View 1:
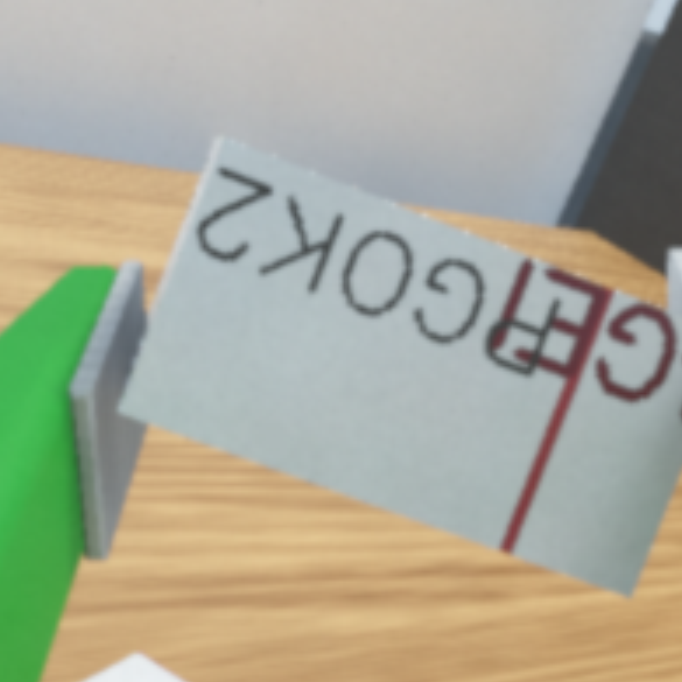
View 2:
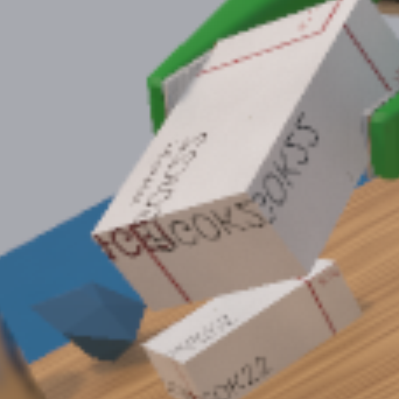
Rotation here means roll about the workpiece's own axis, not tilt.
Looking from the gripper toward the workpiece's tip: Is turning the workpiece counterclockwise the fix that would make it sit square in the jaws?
yes

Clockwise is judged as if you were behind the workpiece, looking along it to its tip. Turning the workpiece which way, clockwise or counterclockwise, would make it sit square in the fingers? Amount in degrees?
22.6 degrees counterclockwise

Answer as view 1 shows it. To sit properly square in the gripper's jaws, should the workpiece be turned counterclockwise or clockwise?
counterclockwise

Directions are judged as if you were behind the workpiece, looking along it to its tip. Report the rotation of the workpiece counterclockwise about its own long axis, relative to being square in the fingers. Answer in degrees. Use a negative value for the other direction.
-22.6
